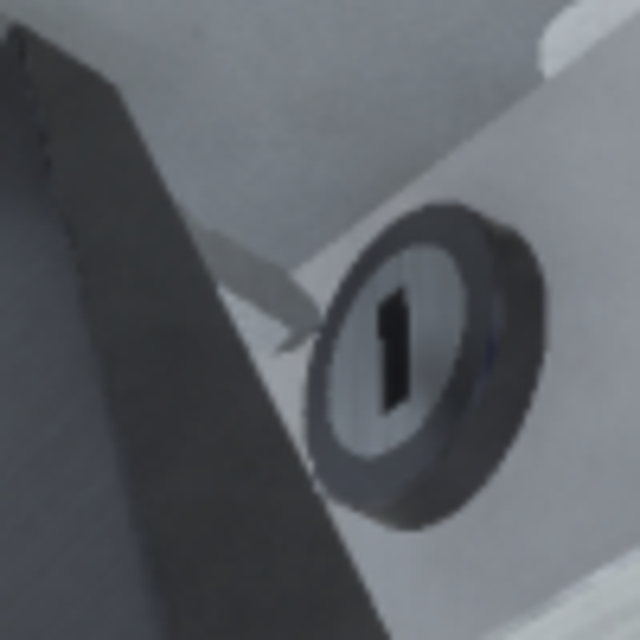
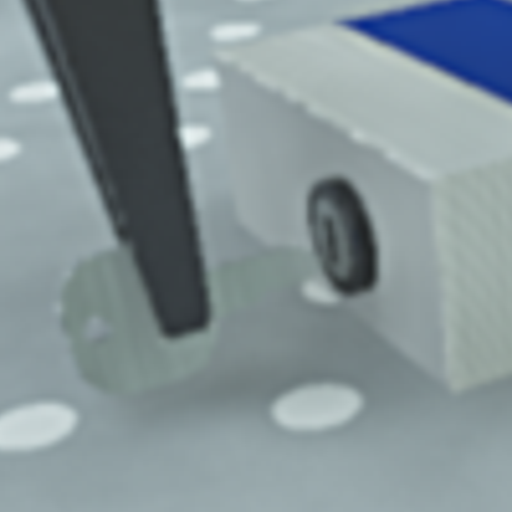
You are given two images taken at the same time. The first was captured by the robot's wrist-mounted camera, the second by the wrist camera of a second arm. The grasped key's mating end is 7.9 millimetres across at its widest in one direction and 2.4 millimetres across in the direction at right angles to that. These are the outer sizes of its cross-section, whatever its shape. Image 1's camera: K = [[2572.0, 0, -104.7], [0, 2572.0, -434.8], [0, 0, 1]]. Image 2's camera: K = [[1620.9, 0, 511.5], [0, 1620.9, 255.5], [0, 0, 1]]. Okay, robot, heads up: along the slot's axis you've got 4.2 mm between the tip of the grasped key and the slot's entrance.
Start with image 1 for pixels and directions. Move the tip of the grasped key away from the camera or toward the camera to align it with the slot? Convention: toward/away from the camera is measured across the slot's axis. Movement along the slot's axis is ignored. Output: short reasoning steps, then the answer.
Image 1: tip at (307, 324), slot at (394, 349)
Image 2: tip at (318, 262), slot at (331, 239)
Let g be the gap along the axis, d the offset away from image 1's camera, and s the offset downward in image 1
s ≈ 1.0 mm
In image 1 it looks 5.6 mm out along the axis: 0.86 g + 0.52 d = 5.6
In image 2 it looks 3.0 mm across the axis (down is positive): 0.9 d - 0.43 s = 3.0
Solving: g = 4.2 mm, d = 3.8 mm
Final answer: toward

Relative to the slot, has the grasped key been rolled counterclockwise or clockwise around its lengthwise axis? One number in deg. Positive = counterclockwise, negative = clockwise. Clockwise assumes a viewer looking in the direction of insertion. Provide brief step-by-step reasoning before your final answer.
Across its tip, its midline runs from (295, 336) to (319, 312)
Matched to the slot, that would run from (294, 332) to (319, 317)
So it's rolled about 18° counterclockwise
Final answer: 18

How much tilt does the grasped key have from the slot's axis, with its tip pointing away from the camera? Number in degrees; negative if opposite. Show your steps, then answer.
If it were straight, the grasped key would be seen about 61° from end-on
It's seen about 59° from end-on
Its back end leans 61 - 59 = 2° toward the camera, so its tip points away from the camera
Final answer: 2
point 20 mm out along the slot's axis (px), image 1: (135, 223)
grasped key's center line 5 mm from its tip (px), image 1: (248, 288)
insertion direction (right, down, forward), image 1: [0.85, 0.46, 0.24]
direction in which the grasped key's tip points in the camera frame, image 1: [0.80, 0.55, 0.26]
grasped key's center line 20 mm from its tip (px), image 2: (202, 297)
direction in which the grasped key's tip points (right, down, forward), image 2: [0.90, -0.28, 0.35]
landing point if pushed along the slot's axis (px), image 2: (341, 255)
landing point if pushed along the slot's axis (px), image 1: (360, 350)

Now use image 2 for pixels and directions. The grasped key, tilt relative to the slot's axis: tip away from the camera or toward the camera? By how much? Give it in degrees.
toward, 6 deg

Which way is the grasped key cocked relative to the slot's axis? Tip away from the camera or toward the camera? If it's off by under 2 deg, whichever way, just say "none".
toward

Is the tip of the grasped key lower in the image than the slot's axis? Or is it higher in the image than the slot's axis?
lower

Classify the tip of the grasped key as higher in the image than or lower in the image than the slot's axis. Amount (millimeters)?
lower, 3.1 mm
